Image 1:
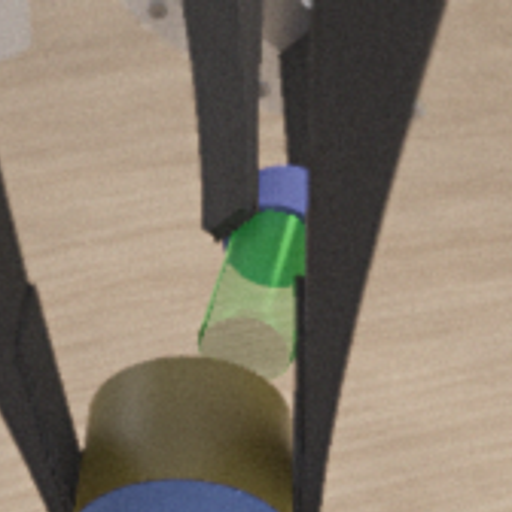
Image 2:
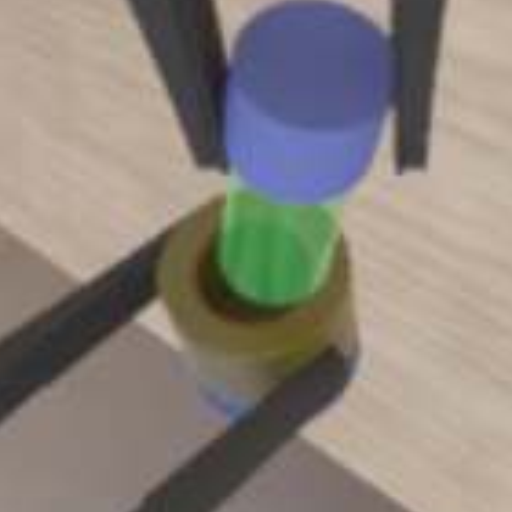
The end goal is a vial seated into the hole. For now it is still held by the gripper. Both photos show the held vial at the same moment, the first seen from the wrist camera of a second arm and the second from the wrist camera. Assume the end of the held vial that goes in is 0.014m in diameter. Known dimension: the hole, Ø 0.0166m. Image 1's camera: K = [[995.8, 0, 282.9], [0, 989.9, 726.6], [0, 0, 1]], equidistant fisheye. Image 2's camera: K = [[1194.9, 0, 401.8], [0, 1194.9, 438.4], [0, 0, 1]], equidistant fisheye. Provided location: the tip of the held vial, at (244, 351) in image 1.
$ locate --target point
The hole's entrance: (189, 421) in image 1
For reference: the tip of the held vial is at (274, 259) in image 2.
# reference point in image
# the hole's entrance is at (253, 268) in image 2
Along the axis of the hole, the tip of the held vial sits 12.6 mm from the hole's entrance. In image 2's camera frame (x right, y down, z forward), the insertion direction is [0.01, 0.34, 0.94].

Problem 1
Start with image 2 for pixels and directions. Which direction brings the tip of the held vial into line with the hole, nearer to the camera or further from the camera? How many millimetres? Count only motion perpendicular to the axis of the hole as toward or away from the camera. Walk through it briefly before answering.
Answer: Image 2: tip at (274, 259), hole at (253, 268)
Image 1: tip at (244, 351), hole at (189, 421)
Let g be the gap along the axis, d the offset away from image 2's camera, and s the offset to the right in image 2
s ≈ 3.0 mm
In image 2 it looks 0.4 mm out along the axis: 0.48 g + 0.88 d - 0.02 s = 0.4
In image 1 it looks 10.5 mm out along the axis: 0.78 g - 0.35 d - 0.52 s = 10.5
Solving: g = 12.6 mm, d = -6.4 mm
Answer: 6.4 mm further
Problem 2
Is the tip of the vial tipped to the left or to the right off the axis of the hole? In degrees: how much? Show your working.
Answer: Tip at (274, 259)
30 mm back along its center line: (301, 130)
If it were straight, that would be at (243, 127)
The difference has a component of 54.8 px to the right
At about 9.38 px/mm, that's 54.8 / 9.38 = 5.8 mm
Its back end leans asin(5.8 / 30) = 11° that way, so its tip points to the left
Answer: 11° left
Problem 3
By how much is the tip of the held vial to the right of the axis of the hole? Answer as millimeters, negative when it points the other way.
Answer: +3.0
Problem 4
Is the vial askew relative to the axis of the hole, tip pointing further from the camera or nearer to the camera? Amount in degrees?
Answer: 3° further
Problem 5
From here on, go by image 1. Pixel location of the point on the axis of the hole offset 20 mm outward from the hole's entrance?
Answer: (197, 317)
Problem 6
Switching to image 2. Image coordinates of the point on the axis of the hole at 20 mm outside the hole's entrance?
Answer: (233, 194)
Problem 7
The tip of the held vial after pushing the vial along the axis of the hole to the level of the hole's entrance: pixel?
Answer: (284, 302)
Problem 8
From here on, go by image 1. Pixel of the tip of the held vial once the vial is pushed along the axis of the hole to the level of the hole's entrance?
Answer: (242, 419)
